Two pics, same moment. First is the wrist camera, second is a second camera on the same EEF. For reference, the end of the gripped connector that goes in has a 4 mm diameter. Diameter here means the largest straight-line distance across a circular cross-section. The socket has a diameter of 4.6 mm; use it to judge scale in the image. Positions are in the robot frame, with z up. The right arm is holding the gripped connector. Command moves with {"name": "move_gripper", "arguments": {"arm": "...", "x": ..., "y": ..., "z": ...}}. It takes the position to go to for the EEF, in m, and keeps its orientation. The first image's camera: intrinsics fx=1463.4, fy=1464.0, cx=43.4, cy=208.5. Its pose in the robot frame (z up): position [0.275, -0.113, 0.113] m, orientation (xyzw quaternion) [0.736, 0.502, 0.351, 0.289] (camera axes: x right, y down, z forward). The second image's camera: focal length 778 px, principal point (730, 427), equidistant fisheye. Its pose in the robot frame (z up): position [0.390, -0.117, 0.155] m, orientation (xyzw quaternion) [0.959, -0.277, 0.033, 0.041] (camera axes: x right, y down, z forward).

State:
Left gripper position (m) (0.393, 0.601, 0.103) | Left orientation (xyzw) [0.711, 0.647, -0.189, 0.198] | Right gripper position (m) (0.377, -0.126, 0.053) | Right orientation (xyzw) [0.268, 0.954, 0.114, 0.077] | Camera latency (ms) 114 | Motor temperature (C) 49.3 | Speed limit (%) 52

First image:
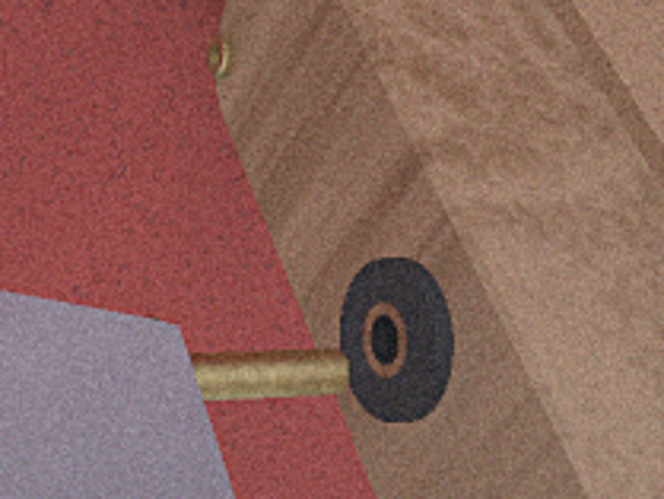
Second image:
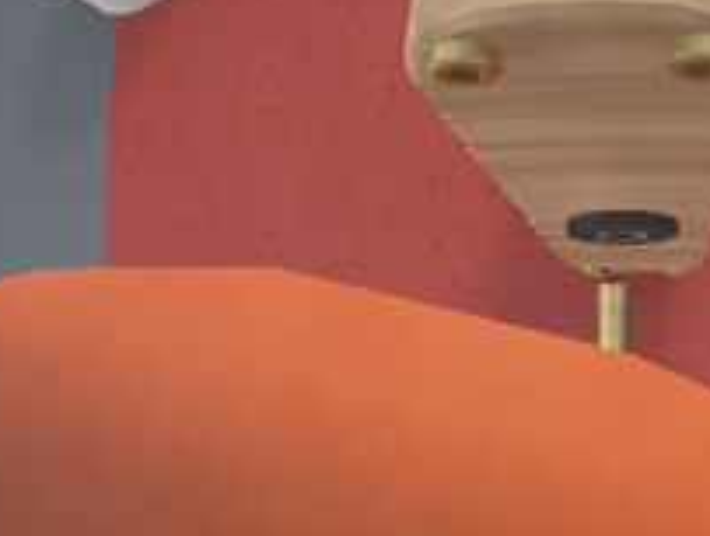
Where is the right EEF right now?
(0.377, -0.126, 0.053)
